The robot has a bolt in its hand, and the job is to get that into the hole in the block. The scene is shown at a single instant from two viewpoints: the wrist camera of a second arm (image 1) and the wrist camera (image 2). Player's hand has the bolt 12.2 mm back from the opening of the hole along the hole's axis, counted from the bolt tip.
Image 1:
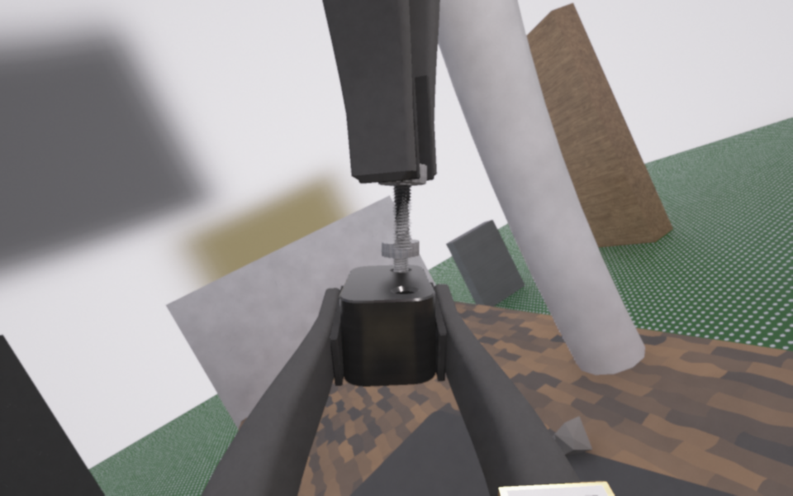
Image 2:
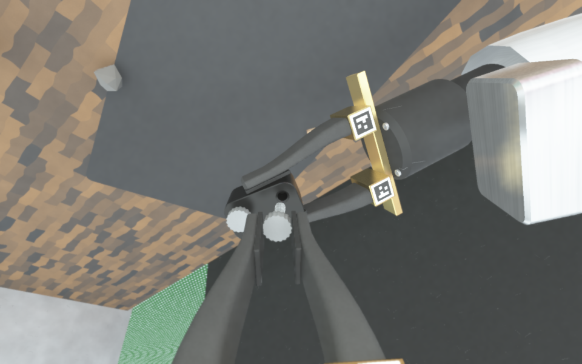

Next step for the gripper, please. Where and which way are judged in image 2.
Swing the bolt's rear end 5° right, pivoting on its tip. Shift the bolt 1.6 mm right and 0.9 mm to the near side. Then guide it straight in.
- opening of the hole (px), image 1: [404, 290]
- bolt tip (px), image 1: [402, 249]
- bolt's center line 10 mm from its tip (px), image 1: [402, 215]
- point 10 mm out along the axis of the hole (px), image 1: [404, 257]
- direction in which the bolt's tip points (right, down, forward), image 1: [0.01, 1.00, 0.09]
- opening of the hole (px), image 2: [282, 196]
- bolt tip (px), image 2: [280, 206]
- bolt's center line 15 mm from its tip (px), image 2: [278, 219]
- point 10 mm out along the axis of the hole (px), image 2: [282, 203]
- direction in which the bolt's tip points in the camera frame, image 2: [0.02, -0.35, 0.94]
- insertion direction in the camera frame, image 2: [-0.06, -0.34, 0.94]
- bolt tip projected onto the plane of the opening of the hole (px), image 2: [280, 198]
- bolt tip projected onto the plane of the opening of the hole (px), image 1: [403, 288]
